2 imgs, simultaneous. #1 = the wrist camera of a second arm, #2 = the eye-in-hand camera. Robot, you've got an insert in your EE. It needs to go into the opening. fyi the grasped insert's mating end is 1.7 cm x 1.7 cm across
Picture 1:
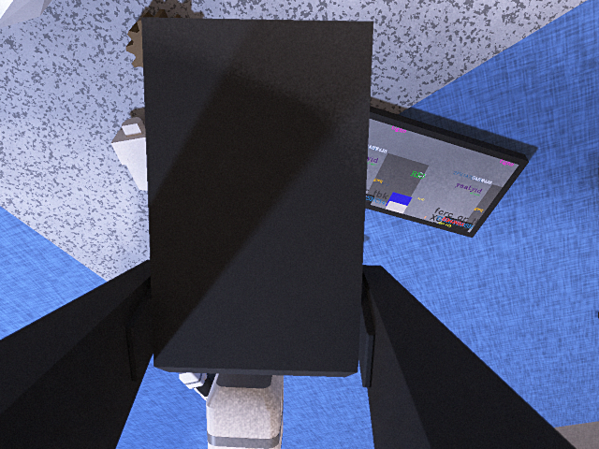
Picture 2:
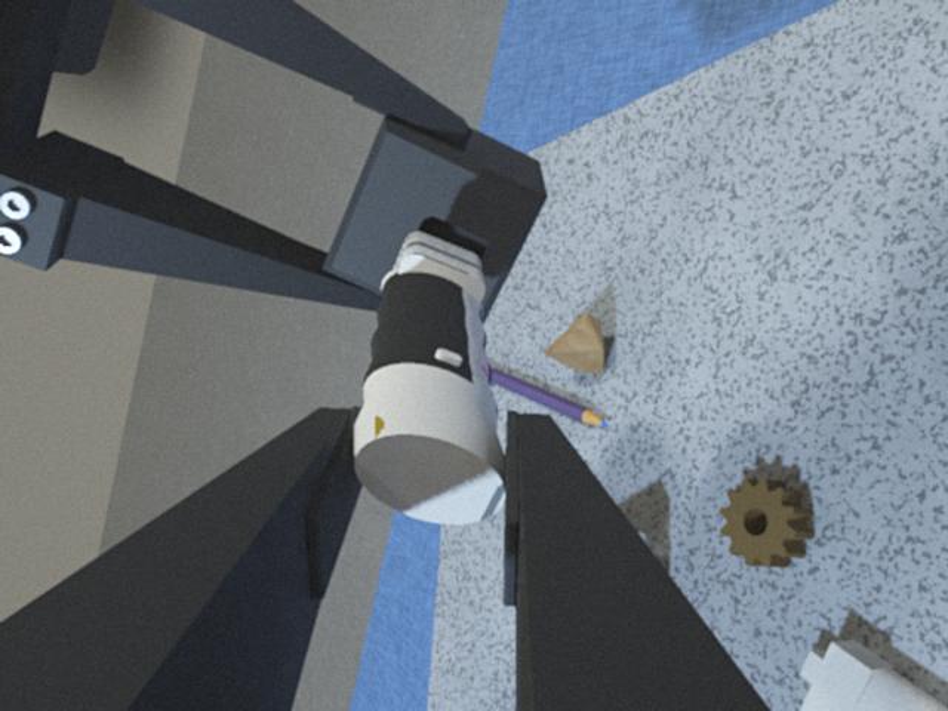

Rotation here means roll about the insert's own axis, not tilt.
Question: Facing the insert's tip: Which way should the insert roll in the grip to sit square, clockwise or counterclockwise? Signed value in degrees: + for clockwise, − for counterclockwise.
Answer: +23.0

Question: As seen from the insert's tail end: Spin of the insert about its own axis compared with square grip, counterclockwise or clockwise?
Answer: clockwise
